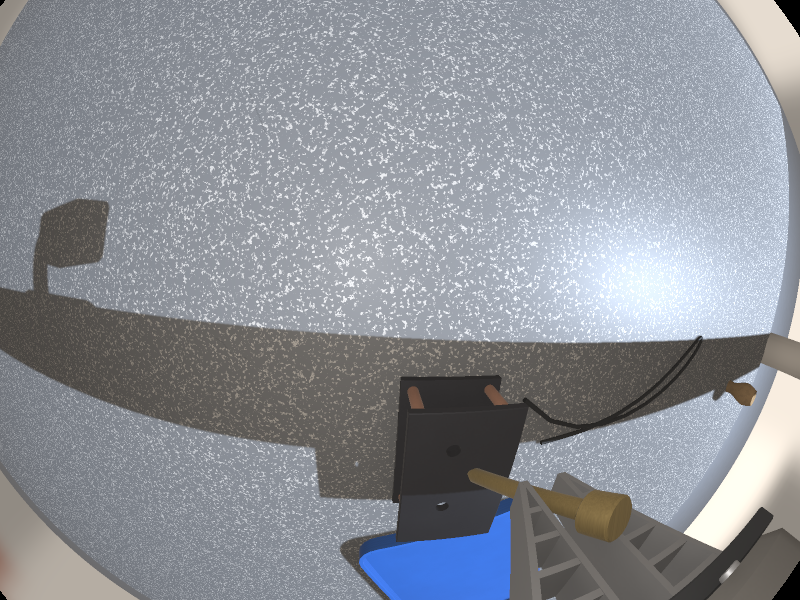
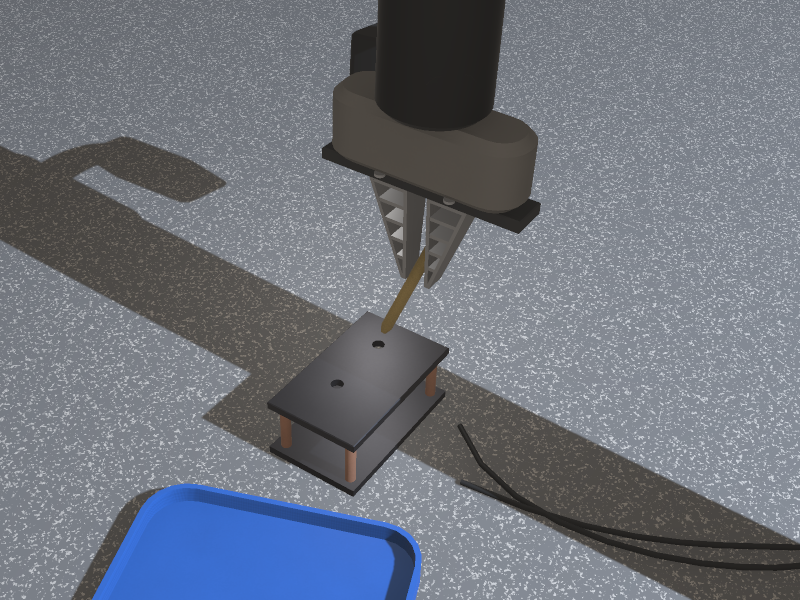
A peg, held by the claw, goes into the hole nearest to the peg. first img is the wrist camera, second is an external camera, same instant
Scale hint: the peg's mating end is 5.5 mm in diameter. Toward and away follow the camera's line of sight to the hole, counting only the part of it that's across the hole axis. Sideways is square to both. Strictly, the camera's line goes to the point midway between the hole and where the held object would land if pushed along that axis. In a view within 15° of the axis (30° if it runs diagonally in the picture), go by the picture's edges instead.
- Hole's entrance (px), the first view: (453, 451)
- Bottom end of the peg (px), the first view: (470, 473)
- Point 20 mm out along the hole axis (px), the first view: (467, 485)
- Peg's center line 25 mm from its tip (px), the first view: (514, 489)
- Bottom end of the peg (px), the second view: (383, 332)
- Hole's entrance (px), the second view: (378, 344)
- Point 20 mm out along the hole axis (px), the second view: (379, 312)
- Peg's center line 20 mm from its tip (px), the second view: (403, 296)
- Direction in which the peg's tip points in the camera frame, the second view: [-0.46, 0.82, 0.35]
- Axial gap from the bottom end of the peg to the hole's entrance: 11 mm
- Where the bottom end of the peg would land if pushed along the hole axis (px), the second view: (382, 350)
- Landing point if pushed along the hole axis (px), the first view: (462, 454)
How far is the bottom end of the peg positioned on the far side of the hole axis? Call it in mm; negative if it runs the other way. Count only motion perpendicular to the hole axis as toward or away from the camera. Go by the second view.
-4
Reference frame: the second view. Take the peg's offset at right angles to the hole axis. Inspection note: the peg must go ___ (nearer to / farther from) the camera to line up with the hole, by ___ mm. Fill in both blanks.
Farther from, 4 mm
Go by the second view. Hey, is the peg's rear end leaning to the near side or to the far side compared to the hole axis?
Far side
